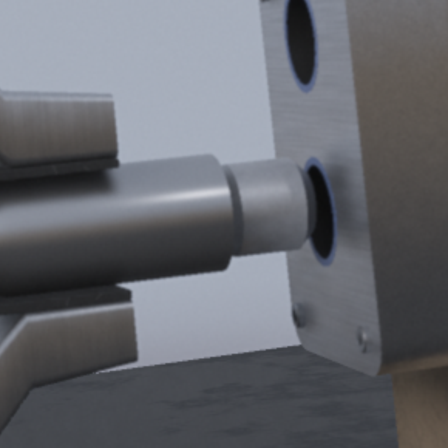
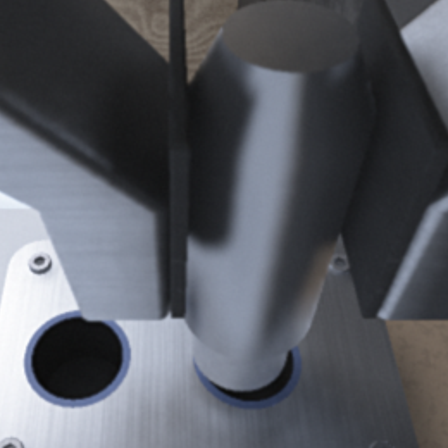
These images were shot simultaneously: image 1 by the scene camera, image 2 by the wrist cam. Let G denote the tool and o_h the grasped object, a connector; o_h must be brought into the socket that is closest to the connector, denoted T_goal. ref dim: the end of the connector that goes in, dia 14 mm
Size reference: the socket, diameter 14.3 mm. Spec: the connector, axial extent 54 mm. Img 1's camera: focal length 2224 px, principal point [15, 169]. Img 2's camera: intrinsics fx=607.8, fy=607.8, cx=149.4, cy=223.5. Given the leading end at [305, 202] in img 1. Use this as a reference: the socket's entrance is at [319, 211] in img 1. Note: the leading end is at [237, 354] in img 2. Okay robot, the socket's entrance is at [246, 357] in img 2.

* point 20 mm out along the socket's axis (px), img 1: [190, 228]
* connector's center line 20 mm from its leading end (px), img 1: [176, 217]
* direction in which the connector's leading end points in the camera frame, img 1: [0.97, -0.11, 0.19]
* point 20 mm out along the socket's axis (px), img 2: [264, 284]
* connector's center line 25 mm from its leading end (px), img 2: [254, 249]
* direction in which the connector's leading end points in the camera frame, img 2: [0.03, 0.66, 0.75]
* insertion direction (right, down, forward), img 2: [0.01, 0.64, 0.77]
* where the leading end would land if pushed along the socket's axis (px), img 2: [236, 360]
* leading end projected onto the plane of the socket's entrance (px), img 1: [317, 200]
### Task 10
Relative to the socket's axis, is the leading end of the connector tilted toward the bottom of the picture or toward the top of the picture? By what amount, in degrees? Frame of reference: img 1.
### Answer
1° down
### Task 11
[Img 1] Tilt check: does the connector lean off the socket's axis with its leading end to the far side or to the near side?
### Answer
far side
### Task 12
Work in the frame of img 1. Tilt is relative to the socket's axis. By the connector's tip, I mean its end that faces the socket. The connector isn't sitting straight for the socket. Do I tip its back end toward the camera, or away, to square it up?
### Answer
Away
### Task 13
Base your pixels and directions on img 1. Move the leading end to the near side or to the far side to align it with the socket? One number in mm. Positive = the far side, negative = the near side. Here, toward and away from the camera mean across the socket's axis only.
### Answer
0
